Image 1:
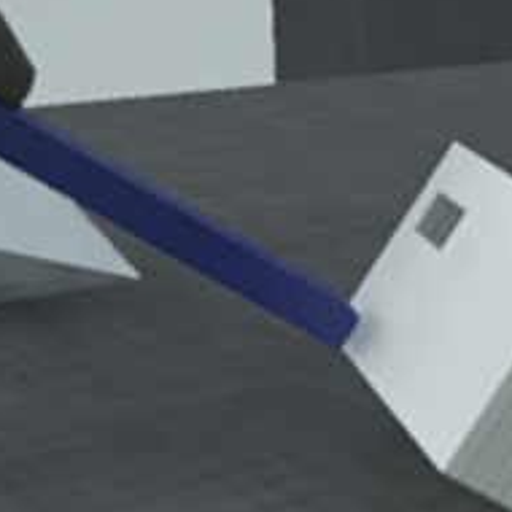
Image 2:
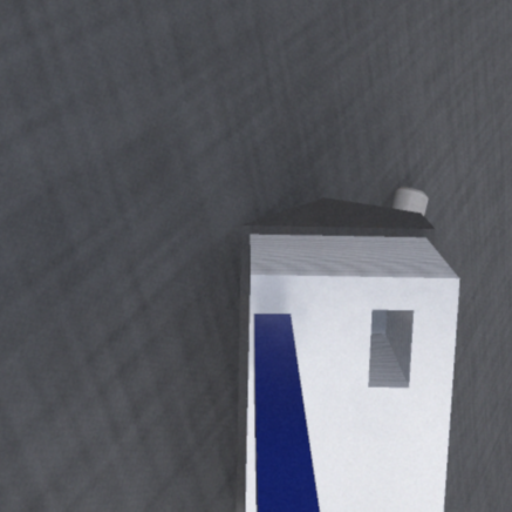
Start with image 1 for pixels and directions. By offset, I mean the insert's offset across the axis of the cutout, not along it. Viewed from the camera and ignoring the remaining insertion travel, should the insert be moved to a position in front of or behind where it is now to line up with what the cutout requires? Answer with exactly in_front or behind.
in_front
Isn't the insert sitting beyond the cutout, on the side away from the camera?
Yes
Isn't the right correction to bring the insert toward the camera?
Yes
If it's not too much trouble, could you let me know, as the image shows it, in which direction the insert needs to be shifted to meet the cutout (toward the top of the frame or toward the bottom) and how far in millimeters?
Toward the top of the frame, 23.8 mm
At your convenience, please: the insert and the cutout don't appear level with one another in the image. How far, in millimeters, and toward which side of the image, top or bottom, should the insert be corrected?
Toward the top, 23.8 mm
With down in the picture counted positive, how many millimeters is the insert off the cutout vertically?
23.8 mm
